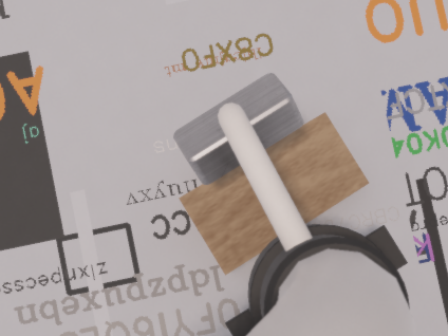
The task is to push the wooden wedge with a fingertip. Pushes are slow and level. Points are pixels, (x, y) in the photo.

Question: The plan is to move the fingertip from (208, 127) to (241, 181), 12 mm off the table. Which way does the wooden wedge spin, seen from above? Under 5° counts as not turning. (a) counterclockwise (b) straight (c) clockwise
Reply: b
